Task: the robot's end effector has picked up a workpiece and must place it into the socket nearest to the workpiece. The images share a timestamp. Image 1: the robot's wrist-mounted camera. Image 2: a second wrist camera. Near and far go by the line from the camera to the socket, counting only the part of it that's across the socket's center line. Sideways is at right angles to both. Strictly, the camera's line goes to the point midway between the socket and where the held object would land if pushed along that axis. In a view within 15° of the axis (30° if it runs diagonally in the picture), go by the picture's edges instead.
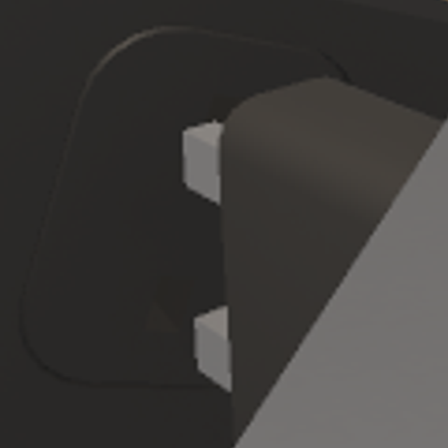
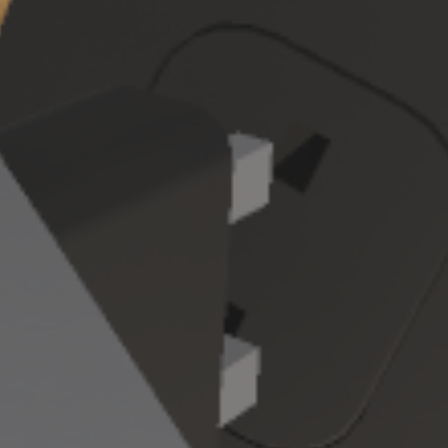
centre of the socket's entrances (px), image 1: (196, 215)
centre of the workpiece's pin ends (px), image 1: (203, 246)
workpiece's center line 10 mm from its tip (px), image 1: (256, 277)
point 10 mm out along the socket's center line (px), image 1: (230, 251)
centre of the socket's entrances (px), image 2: (256, 243)
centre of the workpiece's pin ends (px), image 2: (249, 268)
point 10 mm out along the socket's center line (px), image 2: (219, 276)
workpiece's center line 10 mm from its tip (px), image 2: (191, 302)
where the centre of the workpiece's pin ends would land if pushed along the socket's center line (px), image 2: (274, 245)
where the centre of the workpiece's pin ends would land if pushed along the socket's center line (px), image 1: (180, 221)
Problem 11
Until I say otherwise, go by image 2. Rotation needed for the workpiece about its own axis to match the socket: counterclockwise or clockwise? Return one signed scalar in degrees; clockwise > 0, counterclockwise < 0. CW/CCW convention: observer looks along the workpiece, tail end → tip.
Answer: 19
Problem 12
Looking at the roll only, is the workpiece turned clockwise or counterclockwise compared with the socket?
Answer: counterclockwise
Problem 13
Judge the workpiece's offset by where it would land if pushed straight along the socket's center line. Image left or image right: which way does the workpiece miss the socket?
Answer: Image right
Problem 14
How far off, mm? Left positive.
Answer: -2 mm
